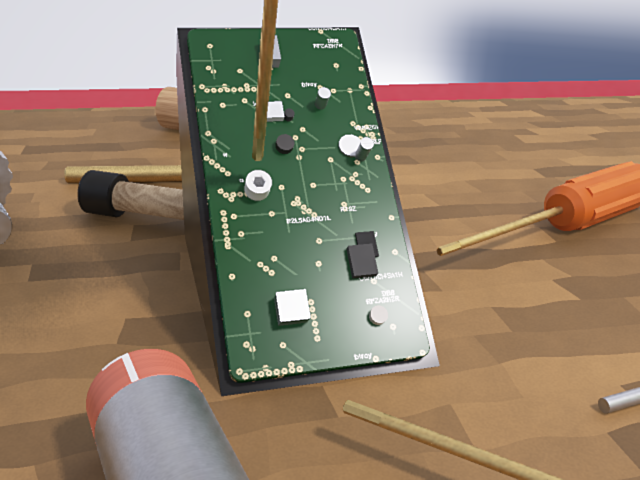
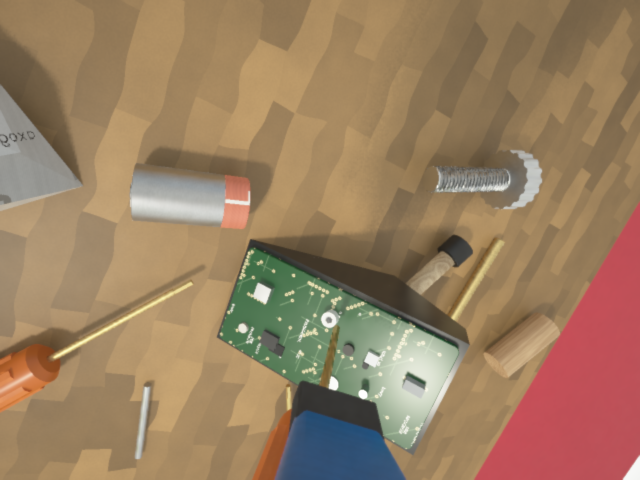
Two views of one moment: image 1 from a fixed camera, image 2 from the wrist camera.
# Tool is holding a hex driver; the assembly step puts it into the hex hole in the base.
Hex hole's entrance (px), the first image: (258, 181)
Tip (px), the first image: (257, 157)
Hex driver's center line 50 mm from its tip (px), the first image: (269, 19)
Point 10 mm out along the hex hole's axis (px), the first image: (263, 165)
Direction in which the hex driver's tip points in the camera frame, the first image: [-0.13, 0.57, 0.81]
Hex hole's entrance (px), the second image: (328, 320)
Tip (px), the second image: (336, 327)
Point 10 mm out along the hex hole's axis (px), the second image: (322, 326)
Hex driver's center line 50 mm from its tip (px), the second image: (325, 382)
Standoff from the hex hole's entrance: 4.4 mm
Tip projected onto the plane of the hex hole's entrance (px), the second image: (339, 325)
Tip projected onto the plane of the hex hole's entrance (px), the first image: (255, 164)
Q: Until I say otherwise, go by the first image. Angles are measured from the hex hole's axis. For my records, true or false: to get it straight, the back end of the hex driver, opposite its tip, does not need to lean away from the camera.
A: True
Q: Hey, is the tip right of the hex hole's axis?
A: No
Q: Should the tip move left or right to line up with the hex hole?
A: Right
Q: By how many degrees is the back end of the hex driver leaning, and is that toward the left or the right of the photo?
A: 6°, toward the left.
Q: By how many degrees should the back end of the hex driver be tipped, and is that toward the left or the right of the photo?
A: 6°, toward the right.
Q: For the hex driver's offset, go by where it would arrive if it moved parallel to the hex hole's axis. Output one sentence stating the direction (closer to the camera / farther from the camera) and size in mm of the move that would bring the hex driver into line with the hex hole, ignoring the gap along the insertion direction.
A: Move it 5.4 mm closer to the camera.
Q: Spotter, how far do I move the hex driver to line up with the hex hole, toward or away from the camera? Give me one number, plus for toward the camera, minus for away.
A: +5.4 mm
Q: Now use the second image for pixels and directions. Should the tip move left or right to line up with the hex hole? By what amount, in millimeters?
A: Left, 5.5 mm
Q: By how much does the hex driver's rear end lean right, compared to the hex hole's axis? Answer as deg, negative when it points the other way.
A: 12
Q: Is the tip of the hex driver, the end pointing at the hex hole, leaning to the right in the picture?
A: No
